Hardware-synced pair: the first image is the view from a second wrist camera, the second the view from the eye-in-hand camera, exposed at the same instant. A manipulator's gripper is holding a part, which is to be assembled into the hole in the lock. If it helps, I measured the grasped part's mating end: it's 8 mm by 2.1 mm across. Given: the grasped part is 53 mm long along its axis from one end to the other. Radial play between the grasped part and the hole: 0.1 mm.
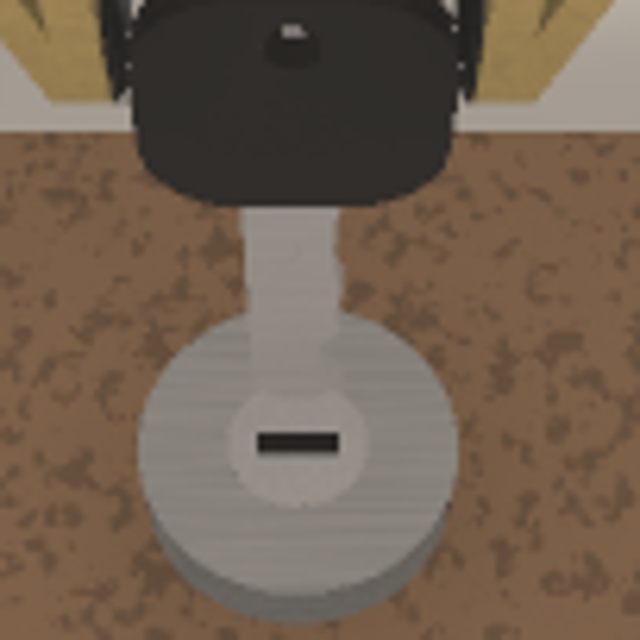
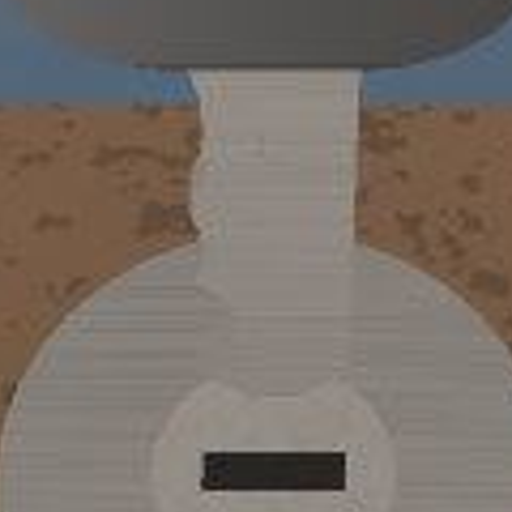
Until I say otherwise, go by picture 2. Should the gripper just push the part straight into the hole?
Yes. It's lined up and straight, so push it straight in.

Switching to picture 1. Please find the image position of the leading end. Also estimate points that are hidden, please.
(297, 389)

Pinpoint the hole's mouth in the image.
(298, 442)

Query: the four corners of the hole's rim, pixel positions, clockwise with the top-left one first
(256, 431), (339, 431), (339, 453), (256, 453)

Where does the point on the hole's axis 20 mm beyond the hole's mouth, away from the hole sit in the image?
(296, 343)

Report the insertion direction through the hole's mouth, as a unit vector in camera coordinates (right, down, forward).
[0.00, 0.59, 0.81]

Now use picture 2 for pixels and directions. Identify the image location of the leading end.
(272, 379)

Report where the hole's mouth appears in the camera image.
(273, 471)

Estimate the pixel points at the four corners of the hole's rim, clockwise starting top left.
(202, 452), (345, 452), (345, 490), (201, 490)

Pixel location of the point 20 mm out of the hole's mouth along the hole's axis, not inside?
(271, 299)

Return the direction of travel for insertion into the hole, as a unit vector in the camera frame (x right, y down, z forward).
[0.00, 0.59, 0.81]

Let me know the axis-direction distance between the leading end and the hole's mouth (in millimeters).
11.3 mm

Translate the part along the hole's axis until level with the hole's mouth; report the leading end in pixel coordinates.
(273, 471)

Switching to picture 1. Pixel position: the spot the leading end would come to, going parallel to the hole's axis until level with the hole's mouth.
(298, 442)

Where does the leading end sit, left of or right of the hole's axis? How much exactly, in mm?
0.0 mm

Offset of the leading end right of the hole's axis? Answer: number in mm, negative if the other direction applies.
0.0
